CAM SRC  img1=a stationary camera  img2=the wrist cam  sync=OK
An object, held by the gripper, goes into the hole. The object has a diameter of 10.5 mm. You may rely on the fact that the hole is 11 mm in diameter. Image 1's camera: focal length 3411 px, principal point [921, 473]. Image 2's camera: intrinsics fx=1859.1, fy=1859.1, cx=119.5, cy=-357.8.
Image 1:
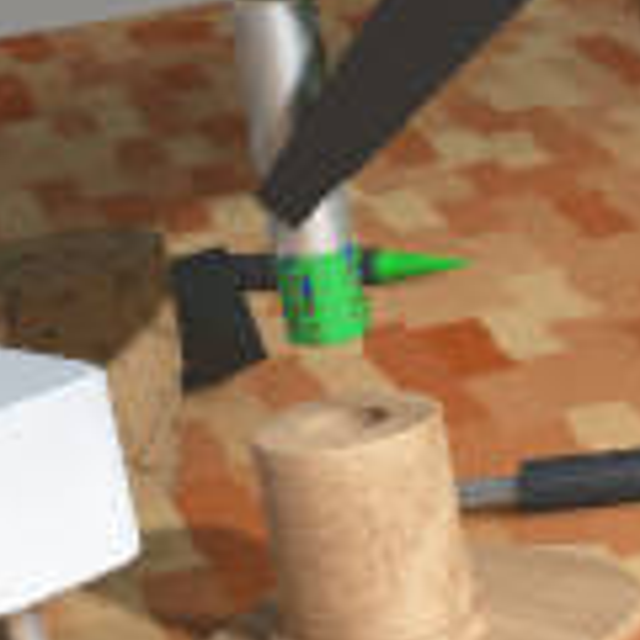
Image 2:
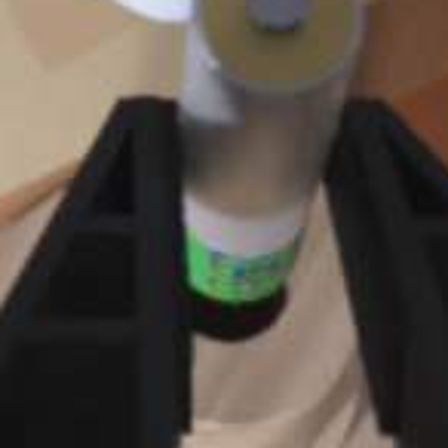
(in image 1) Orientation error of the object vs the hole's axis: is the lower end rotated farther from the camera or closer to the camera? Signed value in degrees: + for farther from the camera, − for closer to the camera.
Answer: 0.1
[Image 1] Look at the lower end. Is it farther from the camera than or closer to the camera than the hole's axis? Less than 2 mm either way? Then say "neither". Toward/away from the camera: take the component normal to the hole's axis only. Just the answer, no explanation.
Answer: neither
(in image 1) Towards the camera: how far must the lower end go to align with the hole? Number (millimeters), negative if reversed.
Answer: 0.0
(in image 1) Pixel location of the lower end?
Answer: [330, 336]
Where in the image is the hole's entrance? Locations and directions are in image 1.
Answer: [344, 420]
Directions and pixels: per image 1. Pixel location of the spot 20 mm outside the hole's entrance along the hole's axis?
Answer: [317, 270]
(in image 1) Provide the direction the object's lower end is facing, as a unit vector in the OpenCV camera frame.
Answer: [0.11, 0.94, 0.33]
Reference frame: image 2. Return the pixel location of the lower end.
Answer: [234, 235]
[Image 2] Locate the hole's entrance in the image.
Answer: [226, 276]
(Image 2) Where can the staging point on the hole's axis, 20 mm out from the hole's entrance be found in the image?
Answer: [241, 198]
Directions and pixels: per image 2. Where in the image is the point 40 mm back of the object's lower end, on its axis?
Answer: [272, 36]
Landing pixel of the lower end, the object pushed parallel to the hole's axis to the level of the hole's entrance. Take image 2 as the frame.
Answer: [226, 277]
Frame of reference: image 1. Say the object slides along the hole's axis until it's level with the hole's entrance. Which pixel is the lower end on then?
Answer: [345, 420]
